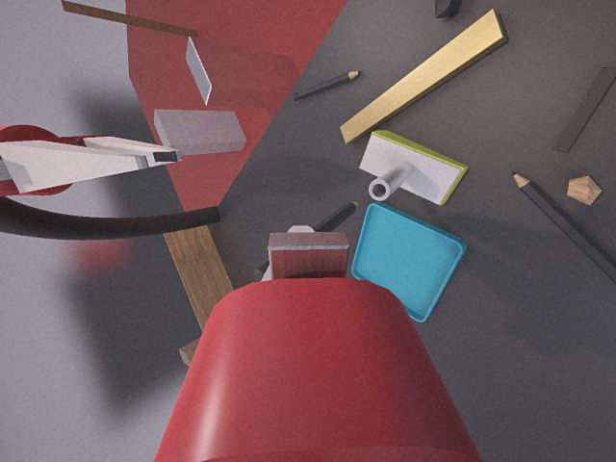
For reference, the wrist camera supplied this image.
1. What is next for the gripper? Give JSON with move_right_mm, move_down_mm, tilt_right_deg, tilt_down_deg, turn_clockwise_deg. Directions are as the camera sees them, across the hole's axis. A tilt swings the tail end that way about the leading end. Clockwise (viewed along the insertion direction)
{"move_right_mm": 17.2, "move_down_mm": -14.2, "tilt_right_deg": 0, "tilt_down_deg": 0, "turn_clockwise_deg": 0}
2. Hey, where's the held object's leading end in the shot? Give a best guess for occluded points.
[358, 201]
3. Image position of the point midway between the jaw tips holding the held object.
[300, 242]
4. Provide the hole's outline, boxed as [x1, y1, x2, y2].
[372, 183, 385, 197]
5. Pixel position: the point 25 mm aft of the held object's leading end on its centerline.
[346, 211]
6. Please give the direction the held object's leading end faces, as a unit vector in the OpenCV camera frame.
[0.57, -0.41, 0.72]
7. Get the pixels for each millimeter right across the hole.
1.1
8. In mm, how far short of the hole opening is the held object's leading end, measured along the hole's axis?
1.8 mm
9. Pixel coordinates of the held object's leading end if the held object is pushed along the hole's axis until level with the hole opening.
[359, 201]
